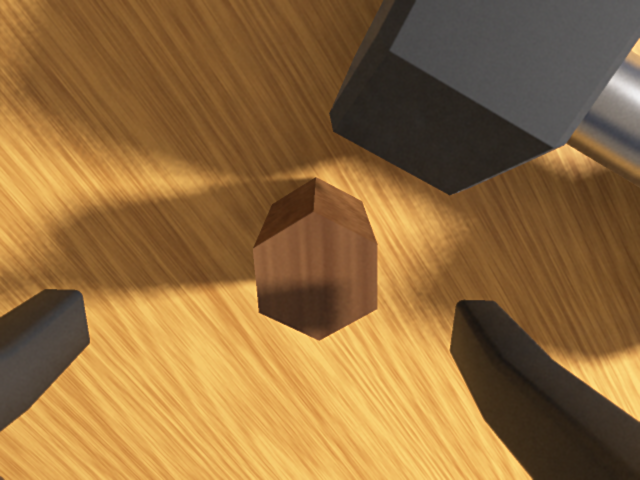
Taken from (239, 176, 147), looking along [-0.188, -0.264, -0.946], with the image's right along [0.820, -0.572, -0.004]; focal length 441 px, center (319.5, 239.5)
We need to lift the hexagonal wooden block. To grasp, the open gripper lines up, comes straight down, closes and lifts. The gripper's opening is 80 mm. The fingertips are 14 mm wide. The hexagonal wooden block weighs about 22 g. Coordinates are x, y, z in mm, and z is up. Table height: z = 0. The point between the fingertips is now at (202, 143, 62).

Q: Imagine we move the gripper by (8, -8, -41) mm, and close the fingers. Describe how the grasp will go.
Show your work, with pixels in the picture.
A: Open fingertips: (192, 258) and (451, 265)
Their height above the table: 21 mm
Way in: clear.
The fingers overlap it by 23 mm from their tips.
Width at the pads: 31 mm
Once gripped, the pads press on it head-on.
Weight: about 22 g
Center of mass: (317, 249), 5 mm horizontally from the middle of where it's gripped
The pads can hold that.
Answer: It's held firmly, and lifts cleanly.

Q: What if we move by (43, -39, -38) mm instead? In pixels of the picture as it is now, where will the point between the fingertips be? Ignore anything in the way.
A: (472, 282)

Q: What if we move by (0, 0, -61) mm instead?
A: (289, 235)

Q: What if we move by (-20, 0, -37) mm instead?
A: (232, 295)

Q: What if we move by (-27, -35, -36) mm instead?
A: (280, 388)

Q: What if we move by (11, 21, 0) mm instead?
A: (252, 220)

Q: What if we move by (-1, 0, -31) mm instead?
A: (279, 270)

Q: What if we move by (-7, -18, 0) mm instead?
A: (292, 394)
